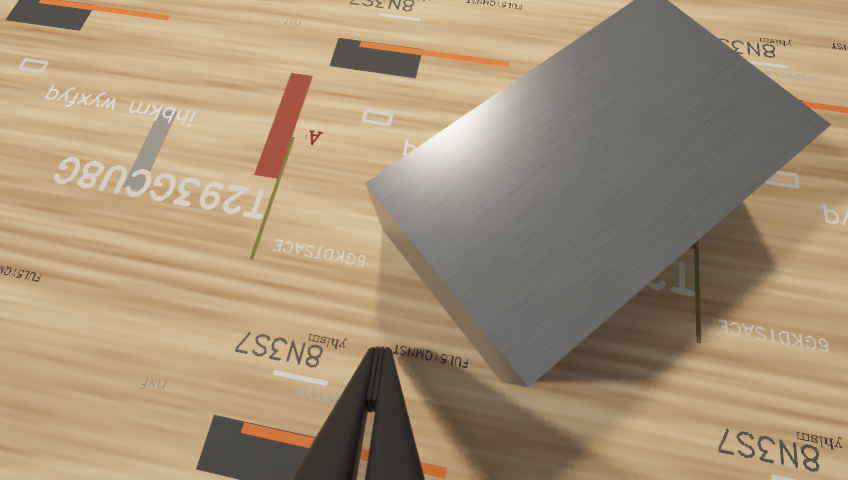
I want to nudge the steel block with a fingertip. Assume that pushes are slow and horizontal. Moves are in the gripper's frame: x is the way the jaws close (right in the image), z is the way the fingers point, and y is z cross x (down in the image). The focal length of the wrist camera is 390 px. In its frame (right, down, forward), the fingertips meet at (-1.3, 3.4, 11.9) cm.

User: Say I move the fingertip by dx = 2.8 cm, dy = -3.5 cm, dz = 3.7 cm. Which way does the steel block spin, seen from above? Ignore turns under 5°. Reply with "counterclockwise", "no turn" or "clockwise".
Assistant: clockwise

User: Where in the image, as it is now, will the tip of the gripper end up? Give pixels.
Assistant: (467, 200)

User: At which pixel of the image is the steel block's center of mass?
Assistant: (577, 183)

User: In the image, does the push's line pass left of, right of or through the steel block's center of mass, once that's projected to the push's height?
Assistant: Left of it
